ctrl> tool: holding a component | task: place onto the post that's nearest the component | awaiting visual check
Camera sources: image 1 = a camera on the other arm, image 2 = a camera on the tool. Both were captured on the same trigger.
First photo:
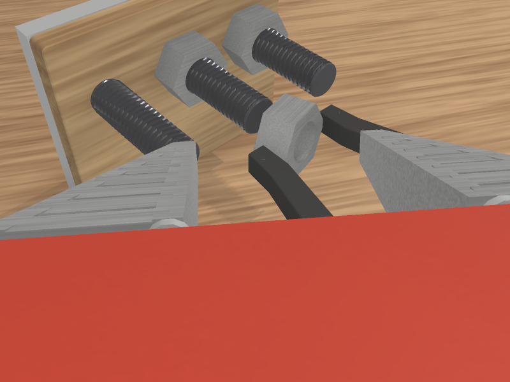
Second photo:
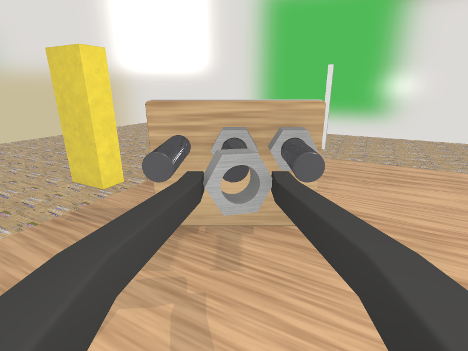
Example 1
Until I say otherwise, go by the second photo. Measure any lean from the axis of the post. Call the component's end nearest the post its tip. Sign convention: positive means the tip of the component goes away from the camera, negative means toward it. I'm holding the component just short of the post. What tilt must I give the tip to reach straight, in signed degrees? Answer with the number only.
-5
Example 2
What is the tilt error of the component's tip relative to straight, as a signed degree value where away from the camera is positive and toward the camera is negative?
+5°
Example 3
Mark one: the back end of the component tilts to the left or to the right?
right
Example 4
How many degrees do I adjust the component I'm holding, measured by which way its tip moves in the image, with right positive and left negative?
14°
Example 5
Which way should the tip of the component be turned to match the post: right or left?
Right
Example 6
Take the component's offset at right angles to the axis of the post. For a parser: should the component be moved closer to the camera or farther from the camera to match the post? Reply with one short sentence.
It should be moved closer to the camera.
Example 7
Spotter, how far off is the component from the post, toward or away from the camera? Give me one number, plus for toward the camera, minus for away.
-2.3 mm
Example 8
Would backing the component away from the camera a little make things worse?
Yes
